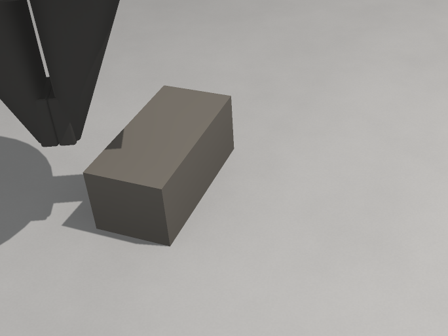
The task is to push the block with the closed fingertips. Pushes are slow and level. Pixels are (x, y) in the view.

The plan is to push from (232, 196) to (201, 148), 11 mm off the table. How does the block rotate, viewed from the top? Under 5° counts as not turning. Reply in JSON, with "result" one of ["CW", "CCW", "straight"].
{"result": "CCW"}
